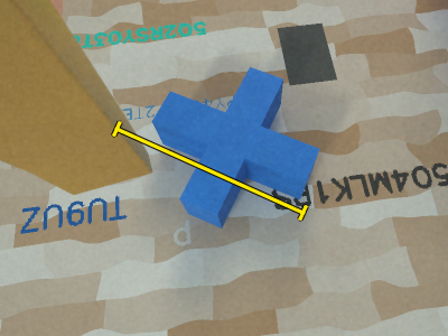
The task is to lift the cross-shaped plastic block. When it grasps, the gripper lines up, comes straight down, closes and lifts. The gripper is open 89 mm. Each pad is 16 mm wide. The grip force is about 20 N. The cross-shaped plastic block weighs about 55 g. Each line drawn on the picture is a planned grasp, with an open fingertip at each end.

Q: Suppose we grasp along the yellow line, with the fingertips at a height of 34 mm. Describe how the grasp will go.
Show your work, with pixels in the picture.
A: Open fingertips: [116, 128] and [303, 212]
Way in: clear.
Between the pads: nothing. They close 9 mm short of it.
Answer: The fingers miss it, and close on air.
